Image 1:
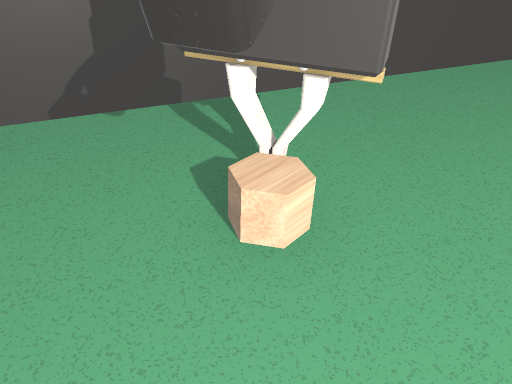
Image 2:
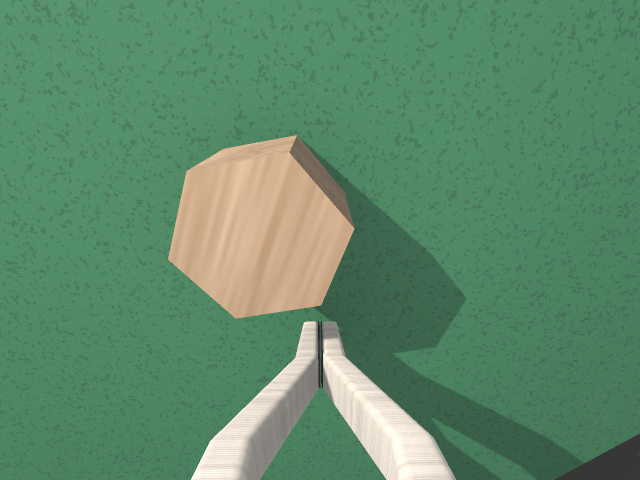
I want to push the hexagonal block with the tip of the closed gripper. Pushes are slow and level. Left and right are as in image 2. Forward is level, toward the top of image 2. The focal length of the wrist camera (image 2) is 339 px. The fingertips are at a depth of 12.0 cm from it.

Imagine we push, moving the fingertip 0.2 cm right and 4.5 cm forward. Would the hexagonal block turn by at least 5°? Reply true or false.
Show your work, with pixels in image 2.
The push goes from (320, 338) to (325, 219).
In image 2, it goes mostly up.
The center of mass is at (268, 220). Projected to the push's height, it's at (272, 210).
The push's line passes right of the center of mass.
Pushing up, right of the center of mass, turns it counterclockwise.
Answer: true
